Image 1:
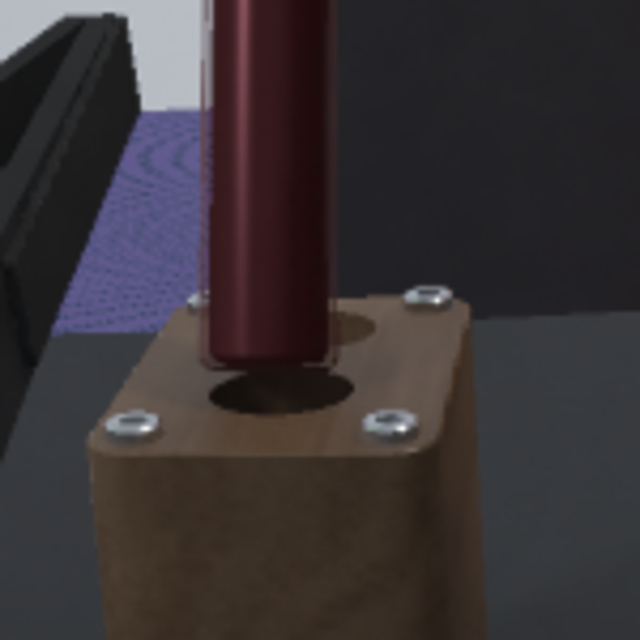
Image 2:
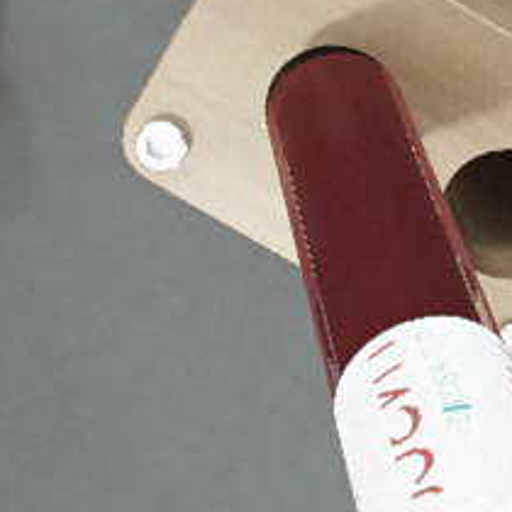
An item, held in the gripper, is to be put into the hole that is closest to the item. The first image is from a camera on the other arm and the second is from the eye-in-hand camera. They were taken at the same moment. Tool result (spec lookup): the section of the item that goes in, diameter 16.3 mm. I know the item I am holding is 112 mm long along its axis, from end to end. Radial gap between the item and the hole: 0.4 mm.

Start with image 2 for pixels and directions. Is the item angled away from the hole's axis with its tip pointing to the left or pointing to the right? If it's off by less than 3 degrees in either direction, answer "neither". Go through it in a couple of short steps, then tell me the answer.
Tip at (334, 110)
50 mm back along its center line: (415, 359)
If it were straight, that would be at (231, 272)
The difference has a component of 171.6 px to the right
At about 11.0 px/mm, that's 171.6 / 11.0 = 15.6 mm
Its rear end leans asin(15.6 / 50) = 18° that way, so its tip points to the left
Final answer: Left

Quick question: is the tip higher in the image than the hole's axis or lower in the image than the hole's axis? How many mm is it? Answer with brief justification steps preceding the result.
Tip at (334, 110), hole at (334, 113)
Gap along the axis ≈ 2.9 mm
Pushed straight in, it lands at (338, 103)
Its miss has a component of 9.5 px toward the top of the picture
Scale that way ≈ 7.9 px/mm
Offset = 9.5 / 7.9 = 1.2 mm
Final answer: Higher, 1.2 mm

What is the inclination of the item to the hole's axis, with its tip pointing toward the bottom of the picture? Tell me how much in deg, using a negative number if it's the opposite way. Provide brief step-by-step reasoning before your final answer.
Tip at (334, 110)
50 mm back along its center line: (415, 359)
If it were straight, that would be at (231, 272)
The difference has a component of 103.2 px toward the bottom of the picture
At about 10.26 px/mm, that's 103.2 / 10.26 = 10.1 mm
Its rear end leans asin(10.1 / 50) = 12° that way, so its tip points toward the top of the picture
Final answer: -12
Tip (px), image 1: (268, 369)
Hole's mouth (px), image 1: (281, 391)
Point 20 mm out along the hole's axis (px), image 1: (270, 227)
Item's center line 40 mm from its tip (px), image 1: (269, 35)
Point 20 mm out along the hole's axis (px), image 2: (301, 166)
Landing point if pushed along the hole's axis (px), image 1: (270, 392)

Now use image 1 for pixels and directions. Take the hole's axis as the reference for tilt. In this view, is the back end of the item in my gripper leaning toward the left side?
No

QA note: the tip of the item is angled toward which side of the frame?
Left
